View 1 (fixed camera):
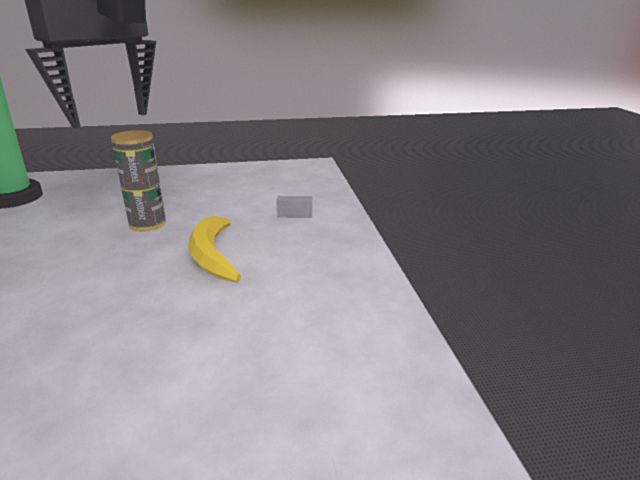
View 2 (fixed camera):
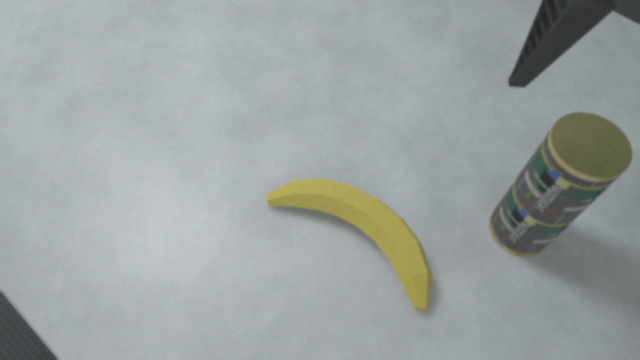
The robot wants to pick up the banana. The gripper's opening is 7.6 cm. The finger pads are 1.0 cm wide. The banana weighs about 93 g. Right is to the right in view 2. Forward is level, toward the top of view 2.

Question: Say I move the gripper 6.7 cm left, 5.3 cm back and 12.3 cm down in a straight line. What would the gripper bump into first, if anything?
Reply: Nothing
